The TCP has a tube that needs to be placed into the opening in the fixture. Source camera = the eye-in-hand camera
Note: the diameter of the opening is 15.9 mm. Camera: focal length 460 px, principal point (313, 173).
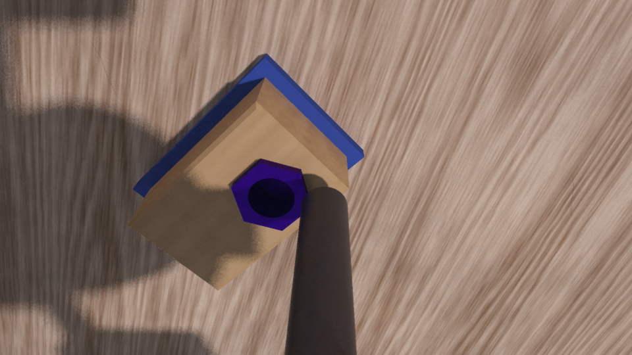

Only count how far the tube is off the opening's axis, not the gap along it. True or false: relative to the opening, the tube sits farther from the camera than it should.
False
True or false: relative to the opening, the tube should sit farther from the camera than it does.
True
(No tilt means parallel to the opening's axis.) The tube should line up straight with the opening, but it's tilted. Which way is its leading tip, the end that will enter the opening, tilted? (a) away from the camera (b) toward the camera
a
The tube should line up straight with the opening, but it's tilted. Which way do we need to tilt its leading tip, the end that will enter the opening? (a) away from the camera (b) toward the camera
b
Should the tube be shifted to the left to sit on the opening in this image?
Yes
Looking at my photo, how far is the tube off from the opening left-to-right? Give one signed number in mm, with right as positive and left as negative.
+17.7 mm
